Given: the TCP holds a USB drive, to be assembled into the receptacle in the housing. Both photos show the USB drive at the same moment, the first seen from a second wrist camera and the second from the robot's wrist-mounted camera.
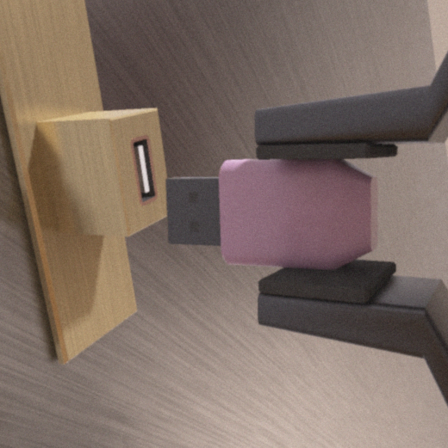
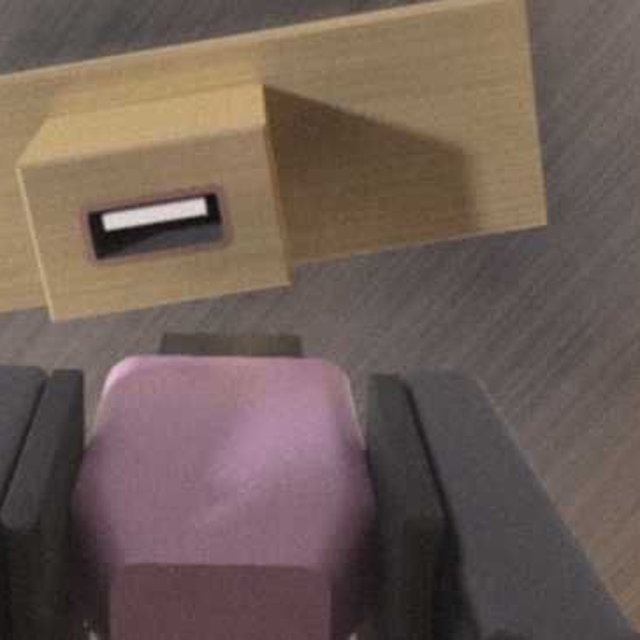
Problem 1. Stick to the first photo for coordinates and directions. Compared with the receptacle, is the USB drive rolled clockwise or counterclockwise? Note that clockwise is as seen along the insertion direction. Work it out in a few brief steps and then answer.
Across its tip, its midline runs from (170, 177) to (173, 242)
Matched to the receptacle, that would run from (167, 178) to (176, 240)
So it's rolled about 11° clockwise
Answer: Clockwise
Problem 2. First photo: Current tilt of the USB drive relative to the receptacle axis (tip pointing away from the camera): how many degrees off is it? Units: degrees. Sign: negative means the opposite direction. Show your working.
If it were straight, the USB drive would be seen about 56° from end-on
It's seen about 60° from end-on
Its back end leans 60 - 56 = 4° away from the camera, so its tip points toward the camera
Answer: -4
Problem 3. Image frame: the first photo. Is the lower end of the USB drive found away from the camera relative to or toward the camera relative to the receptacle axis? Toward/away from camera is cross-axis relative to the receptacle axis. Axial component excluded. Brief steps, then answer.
The first photo: tip at (172, 210), receptacle at (144, 170)
The second photo: tip at (230, 357), receptacle at (155, 226)
Let g be the gap along the axis, d the offset away from the first photo's camera, and s the offset downward in the first photo
s ≈ 7.7 mm
In the first photo it looks 4.9 mm out along the axis: 0.8 g + 0.59 d - 0.02 s = 4.9
In the second photo it looks 9.6 mm out along the axis: 0.33 g - 0.94 d - 0.12 s = 9.6
Solving: g = 11.6 mm, d = -7.1 mm
Answer: Toward
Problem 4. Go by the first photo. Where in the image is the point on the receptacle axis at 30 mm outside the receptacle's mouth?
(279, 170)
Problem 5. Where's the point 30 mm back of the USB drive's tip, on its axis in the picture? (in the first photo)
(330, 212)
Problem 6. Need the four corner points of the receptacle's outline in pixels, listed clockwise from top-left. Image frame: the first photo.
(132, 142), (146, 138), (155, 196), (142, 202)
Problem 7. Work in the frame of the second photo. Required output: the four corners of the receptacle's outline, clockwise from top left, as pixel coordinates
(85, 212), (216, 191), (225, 240), (96, 261)
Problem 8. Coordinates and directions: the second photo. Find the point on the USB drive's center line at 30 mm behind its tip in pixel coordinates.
(222, 547)
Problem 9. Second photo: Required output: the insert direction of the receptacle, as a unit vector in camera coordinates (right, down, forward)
[0.00, -0.27, 0.96]
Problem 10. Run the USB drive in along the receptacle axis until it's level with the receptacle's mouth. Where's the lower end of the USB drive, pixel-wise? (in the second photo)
(230, 305)
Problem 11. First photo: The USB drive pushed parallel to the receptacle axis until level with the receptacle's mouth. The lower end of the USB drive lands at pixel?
(121, 208)
